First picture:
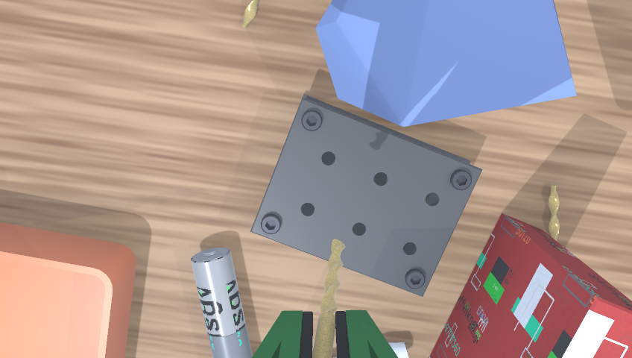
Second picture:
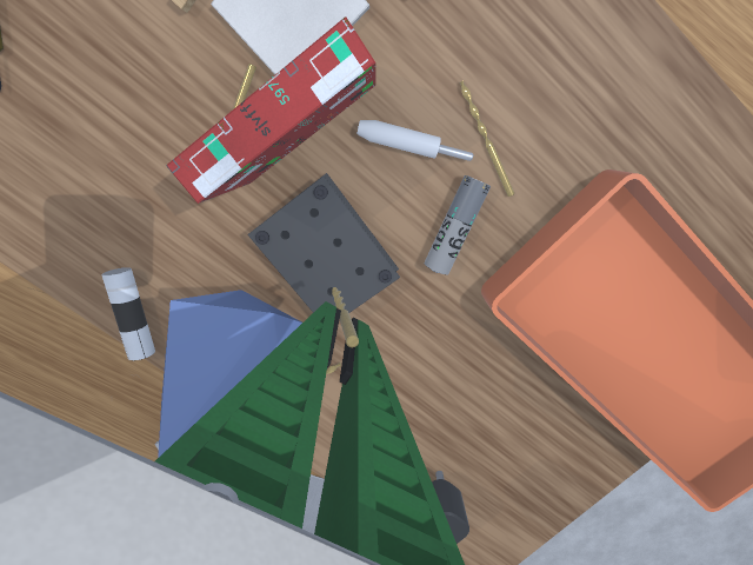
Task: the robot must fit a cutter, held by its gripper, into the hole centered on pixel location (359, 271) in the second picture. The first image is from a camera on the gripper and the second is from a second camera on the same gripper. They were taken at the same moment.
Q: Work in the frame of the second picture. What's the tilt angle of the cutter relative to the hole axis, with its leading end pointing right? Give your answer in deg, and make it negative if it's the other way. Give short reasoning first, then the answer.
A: Leading end at (336, 290)
50 mm back along its center line: (348, 329)
If it were straight, that would be at (322, 342)
The difference has a component of 23.1 px right
At about 3.16 px/mm, that's 23.1 / 3.16 = 7.3 mm
Its tail end leans asin(7.3 / 50) = 8° that way, so its leading end points left
Answer: -8
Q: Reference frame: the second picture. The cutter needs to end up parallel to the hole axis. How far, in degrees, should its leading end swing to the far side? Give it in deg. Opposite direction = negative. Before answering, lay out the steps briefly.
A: Leading end at (336, 290)
50 mm back along its center line: (348, 329)
If it were straight, that would be at (322, 342)
The difference has a component of 15.7 px to the near side
At about 2.87 px/mm, that's 15.7 / 2.87 = 5.5 mm
Its tail end leans asin(5.5 / 50) = 6° that way, so its leading end points to the far side
Answer: -6
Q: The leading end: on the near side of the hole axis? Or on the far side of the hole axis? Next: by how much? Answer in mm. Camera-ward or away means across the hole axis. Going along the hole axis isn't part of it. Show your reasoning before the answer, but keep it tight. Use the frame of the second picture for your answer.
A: The second picture: leading end at (336, 290), hole at (359, 271)
The first picture: leading end at (338, 243), hole at (307, 209)
Let g be the gap along the axis, d the offset away from the second picture's camera, and s the offset to the right in the second picture
s ≈ -9.2 mm
In the second picture it looks 9.3 mm out along the axis: 0.29 g + 0.96 d + 0.07 s = 9.3
In the first picture it looks 8.1 mm out along the axis: 0.27 g - 0.87 d + 0.42 s = 8.1
Solving: g = 39.4 mm, d = -1.5 mm
Answer: 1.5 mm to the near side
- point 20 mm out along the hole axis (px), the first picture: (306, 227)
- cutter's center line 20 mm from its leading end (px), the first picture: (332, 283)
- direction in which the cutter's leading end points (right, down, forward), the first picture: [0.11, -0.37, 0.92]
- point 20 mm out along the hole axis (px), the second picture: (358, 283)
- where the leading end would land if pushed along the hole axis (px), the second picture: (342, 265)
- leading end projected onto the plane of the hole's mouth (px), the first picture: (335, 204)
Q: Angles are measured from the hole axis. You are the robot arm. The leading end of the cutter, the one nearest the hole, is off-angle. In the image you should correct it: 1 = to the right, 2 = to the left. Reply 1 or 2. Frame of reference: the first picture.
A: 2
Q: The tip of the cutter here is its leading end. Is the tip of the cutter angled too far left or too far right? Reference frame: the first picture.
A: Too far right
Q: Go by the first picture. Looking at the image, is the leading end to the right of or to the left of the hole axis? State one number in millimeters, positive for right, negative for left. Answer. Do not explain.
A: +9.1
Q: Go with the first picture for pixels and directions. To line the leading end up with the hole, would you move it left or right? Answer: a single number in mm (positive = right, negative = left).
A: -9.1
